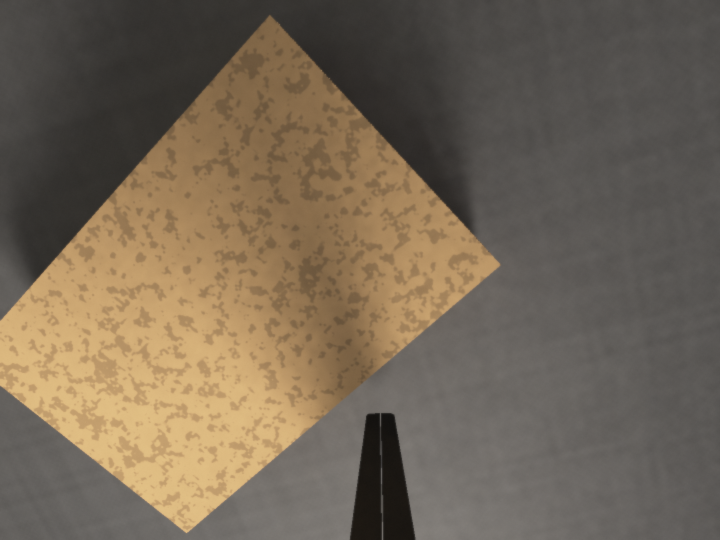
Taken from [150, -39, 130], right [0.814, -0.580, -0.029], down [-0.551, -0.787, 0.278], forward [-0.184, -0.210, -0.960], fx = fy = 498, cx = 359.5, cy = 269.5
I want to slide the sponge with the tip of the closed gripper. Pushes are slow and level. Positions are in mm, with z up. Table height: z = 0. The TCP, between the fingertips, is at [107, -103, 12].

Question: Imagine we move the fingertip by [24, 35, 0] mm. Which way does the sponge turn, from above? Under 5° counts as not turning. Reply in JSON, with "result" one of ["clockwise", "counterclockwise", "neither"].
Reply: {"result": "counterclockwise"}

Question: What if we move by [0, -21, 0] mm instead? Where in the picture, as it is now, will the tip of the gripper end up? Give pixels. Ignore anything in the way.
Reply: [423, 477]
